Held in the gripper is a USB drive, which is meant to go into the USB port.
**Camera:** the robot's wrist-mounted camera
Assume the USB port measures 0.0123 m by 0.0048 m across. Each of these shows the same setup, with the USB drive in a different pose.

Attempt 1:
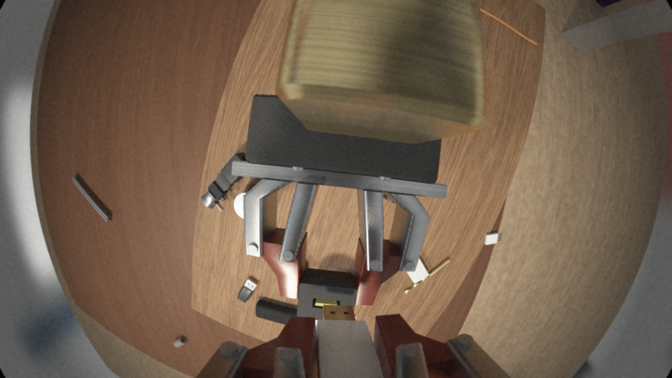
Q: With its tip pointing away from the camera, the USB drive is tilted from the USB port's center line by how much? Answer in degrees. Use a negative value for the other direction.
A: -9

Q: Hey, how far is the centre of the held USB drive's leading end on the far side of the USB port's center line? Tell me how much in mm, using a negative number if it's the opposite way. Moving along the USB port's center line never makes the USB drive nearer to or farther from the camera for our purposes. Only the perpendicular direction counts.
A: -1.4

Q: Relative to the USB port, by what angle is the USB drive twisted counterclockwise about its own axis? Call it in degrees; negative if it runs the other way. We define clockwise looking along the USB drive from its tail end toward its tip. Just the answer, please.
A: 0

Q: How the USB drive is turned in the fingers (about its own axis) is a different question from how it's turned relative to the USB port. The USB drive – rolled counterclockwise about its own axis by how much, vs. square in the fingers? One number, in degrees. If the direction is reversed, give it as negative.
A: -7
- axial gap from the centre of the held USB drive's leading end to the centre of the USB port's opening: 7.6 mm

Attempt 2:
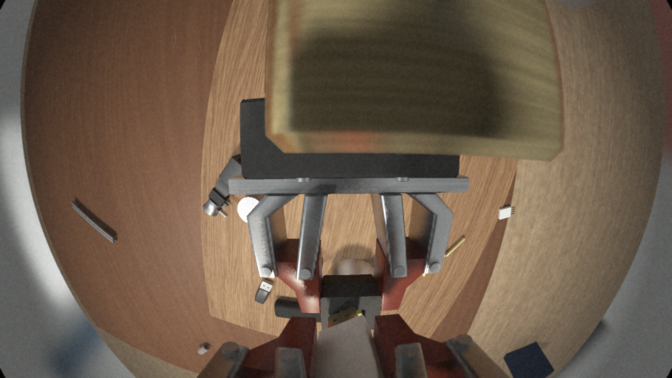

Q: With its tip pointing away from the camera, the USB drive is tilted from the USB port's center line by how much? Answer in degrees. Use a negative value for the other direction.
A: 5

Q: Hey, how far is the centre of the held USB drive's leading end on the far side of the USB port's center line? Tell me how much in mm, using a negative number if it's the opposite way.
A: -0.7

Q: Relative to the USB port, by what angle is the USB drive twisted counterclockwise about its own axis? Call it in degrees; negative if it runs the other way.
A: 25

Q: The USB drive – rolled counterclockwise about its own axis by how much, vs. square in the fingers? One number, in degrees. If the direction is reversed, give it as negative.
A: 25
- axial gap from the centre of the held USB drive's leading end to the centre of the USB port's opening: 1.1 mm

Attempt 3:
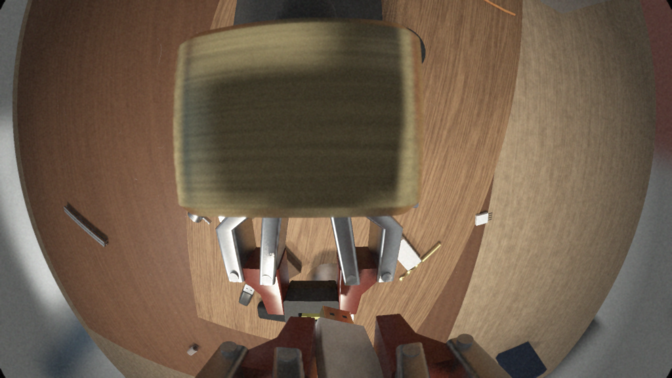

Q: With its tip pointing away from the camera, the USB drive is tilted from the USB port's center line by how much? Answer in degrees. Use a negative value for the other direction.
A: 0

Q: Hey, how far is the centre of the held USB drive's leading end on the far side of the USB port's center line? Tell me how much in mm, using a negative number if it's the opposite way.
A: -9.1

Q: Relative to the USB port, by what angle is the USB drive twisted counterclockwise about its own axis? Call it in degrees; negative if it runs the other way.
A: -20

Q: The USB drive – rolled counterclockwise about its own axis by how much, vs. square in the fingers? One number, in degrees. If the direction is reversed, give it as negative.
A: -20
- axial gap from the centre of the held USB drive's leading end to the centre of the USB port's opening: 9.8 mm

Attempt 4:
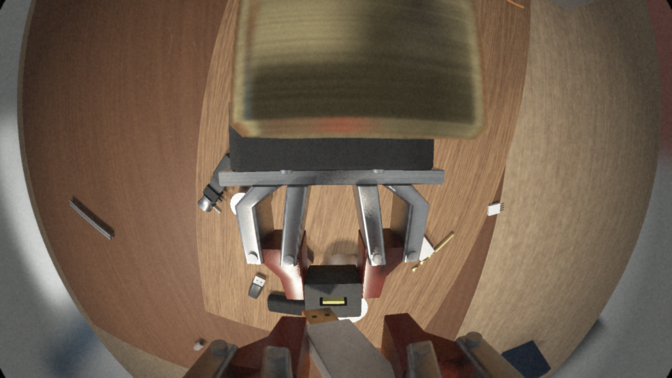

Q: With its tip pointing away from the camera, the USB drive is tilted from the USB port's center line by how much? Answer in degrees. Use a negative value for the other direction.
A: 0

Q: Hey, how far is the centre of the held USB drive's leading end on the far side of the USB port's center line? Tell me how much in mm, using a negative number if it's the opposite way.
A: 0.5

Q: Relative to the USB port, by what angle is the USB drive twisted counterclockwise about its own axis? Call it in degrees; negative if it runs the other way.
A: -5

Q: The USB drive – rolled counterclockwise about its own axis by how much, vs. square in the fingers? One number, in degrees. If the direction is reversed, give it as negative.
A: -6
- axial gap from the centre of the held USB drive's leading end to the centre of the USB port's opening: 9.4 mm
